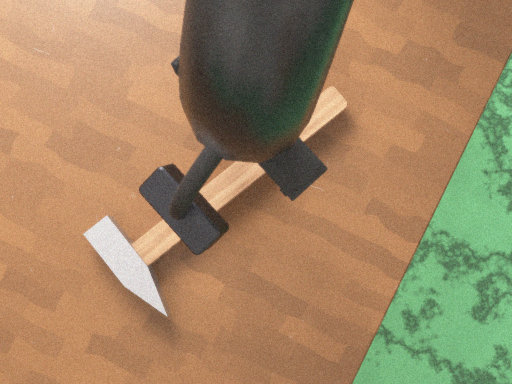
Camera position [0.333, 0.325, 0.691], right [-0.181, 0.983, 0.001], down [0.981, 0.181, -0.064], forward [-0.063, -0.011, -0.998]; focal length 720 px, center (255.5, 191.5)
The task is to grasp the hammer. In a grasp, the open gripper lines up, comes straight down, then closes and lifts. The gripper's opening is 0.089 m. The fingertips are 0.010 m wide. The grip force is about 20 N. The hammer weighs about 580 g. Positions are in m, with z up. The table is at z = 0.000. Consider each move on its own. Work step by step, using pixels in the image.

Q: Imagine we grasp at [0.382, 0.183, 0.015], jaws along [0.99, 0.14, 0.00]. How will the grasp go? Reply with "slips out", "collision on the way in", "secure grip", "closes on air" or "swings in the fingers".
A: Open fingertips: [93, 310] and [99, 215]
Their height above the table: 0.015 m
Way in: clear.
The fingers overlap it by 0.013 m from their tips.
They meet a corner or a slope.
That's too steep for friction to hold.
Answer: slips out

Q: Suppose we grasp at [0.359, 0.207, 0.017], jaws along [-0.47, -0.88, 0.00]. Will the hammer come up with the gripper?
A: Open fingertips: [88, 213] and [162, 272]
Their height above the table: 0.017 m
Way in: clear.
The fingers overlap it by 0.011 m from their tips.
Width at the pads: 0.065 m
Once gripped, the pads press on it about 15° from head-on.
Weight: about 580 g
Center of mass: [141, 249], 0.011 m horizontally from the middle of where it's gripped
The pads can hold that.
Answer: Yes
